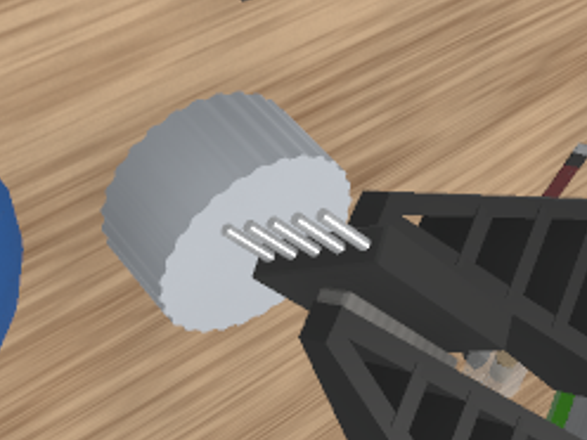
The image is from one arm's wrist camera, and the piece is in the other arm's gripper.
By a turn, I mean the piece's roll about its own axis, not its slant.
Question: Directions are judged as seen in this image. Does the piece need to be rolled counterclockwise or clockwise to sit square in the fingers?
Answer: Clockwise
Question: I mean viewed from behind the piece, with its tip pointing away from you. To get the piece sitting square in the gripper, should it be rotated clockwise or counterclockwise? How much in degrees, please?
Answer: Counterclockwise, 11.1°
